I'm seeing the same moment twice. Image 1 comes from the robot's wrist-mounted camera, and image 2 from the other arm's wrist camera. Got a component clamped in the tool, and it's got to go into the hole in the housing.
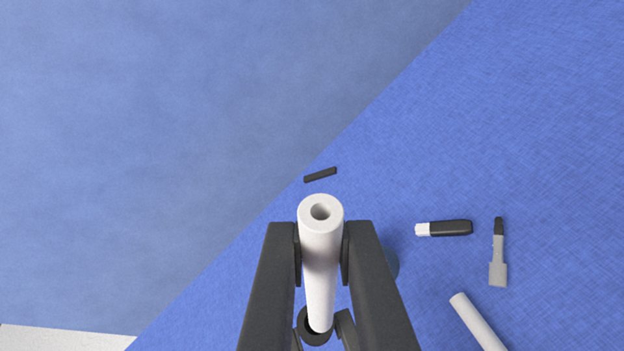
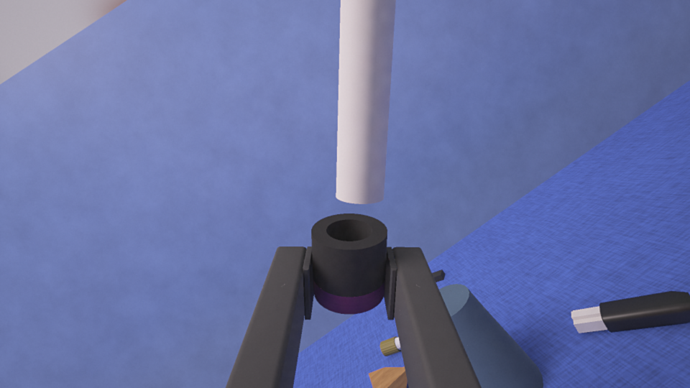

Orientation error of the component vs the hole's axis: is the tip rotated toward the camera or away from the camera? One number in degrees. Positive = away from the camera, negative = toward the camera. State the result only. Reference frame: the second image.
-6.9
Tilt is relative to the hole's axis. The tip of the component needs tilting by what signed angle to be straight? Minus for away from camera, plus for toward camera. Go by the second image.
-6.9°
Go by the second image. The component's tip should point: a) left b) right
b
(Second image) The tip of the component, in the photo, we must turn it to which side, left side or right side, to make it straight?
right
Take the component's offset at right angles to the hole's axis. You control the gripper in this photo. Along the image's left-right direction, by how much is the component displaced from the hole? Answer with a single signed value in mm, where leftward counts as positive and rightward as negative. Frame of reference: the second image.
-3 mm
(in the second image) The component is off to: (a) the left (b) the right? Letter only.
b
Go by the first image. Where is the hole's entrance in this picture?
(315, 322)
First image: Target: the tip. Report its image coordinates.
(320, 319)
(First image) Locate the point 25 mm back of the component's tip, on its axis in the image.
(320, 307)
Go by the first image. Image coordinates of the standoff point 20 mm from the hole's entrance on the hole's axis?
(315, 317)
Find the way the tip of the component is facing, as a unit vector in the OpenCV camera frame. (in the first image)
[0.02, 0.63, 0.78]
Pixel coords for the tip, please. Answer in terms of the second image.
(359, 196)
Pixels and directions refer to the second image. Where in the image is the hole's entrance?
(349, 229)
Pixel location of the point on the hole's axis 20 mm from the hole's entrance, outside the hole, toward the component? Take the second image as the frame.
(349, 171)
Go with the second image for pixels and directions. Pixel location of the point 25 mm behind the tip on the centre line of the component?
(363, 114)
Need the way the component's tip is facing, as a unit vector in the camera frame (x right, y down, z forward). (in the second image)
[-0.03, 0.96, 0.27]
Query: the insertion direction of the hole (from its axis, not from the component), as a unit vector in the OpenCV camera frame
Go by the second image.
[0.00, 0.92, 0.38]
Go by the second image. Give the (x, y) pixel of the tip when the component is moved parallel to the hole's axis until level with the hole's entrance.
(359, 231)
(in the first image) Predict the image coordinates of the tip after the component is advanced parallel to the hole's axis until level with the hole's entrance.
(320, 322)
